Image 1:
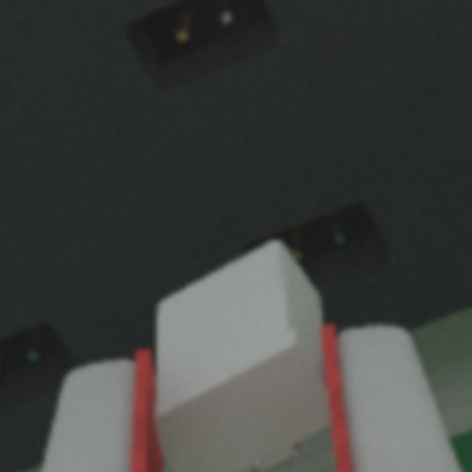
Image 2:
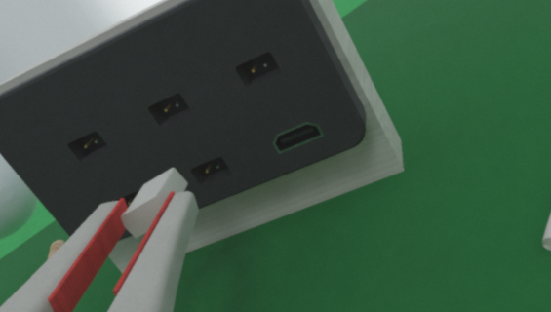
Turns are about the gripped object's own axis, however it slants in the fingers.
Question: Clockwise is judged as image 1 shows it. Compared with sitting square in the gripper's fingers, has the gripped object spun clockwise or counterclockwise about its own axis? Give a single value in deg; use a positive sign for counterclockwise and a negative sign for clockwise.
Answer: 23

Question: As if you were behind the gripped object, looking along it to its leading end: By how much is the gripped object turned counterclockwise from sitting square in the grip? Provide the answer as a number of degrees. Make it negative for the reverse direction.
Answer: 23

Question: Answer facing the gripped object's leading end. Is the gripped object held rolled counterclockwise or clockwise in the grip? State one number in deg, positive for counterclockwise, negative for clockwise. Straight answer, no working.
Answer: -23

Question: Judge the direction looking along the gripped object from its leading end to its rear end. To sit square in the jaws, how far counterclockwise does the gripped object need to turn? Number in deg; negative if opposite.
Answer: 23
